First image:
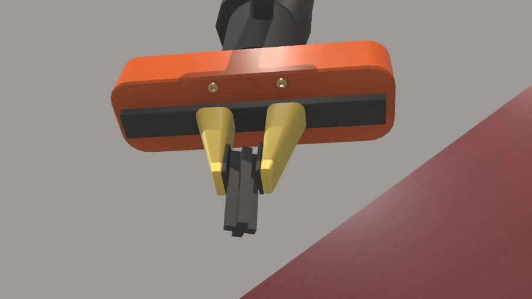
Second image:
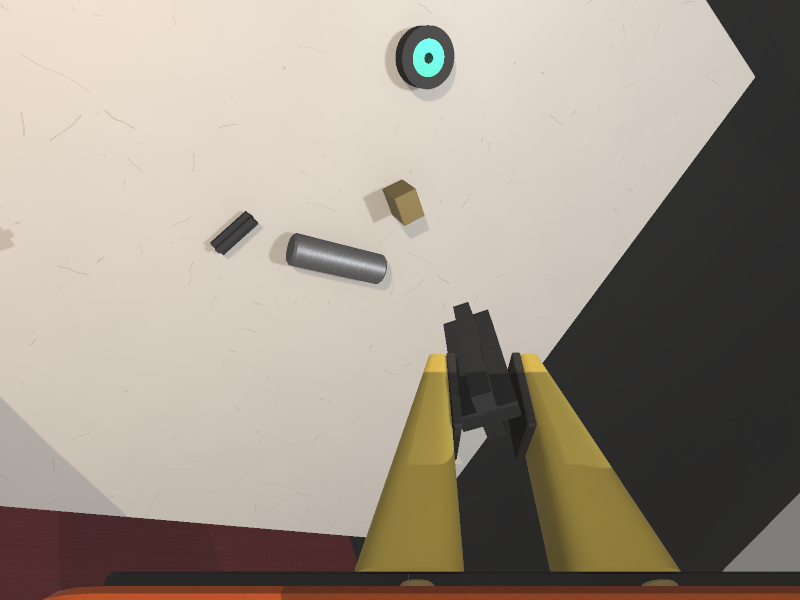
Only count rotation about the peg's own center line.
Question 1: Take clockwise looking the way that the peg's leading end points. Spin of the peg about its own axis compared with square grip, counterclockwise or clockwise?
counterclockwise

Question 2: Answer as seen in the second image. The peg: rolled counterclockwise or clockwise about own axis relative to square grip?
counterclockwise

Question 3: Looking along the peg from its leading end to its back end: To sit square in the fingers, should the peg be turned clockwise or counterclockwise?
counterclockwise

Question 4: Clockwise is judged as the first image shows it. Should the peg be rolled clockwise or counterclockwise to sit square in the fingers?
counterclockwise
